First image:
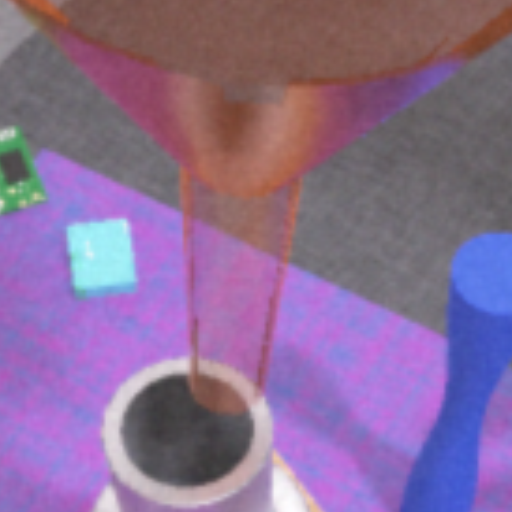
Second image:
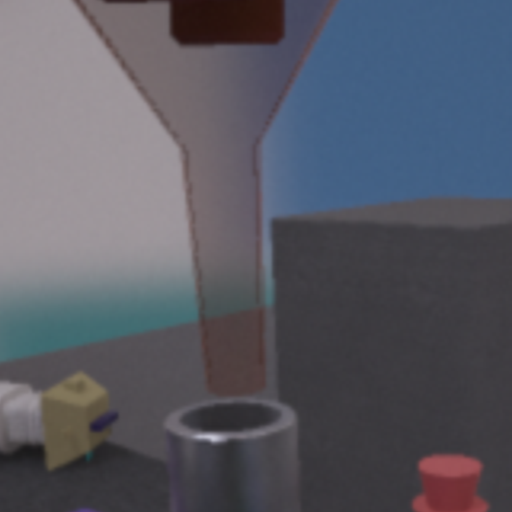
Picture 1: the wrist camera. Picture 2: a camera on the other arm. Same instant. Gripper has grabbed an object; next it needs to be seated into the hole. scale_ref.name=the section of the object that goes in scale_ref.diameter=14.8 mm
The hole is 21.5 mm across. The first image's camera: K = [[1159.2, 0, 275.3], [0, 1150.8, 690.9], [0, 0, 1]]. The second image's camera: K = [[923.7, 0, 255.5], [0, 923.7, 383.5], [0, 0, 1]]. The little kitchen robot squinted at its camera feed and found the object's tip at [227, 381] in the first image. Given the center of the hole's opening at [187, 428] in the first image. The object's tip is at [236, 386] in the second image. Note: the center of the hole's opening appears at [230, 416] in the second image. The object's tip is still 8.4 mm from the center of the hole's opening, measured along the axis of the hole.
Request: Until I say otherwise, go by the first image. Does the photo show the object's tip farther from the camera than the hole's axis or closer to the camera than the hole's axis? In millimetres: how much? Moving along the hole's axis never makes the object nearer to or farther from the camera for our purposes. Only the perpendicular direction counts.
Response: farther, 2.5 mm
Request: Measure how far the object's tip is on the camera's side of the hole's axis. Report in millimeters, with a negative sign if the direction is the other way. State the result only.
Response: -2.5
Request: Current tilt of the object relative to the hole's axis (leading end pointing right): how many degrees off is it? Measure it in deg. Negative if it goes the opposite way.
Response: -4
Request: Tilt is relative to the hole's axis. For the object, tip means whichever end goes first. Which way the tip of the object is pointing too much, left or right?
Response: It points too much to the left.
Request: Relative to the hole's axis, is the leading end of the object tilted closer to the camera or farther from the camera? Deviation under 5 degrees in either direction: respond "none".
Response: none
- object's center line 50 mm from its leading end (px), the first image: [244, 125]
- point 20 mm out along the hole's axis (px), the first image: [177, 353]
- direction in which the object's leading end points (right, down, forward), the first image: [-0.08, 0.34, 0.94]
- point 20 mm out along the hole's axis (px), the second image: [225, 323]
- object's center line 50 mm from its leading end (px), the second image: [219, 128]
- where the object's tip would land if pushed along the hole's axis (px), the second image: [238, 426]
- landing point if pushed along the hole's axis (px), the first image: [229, 411]
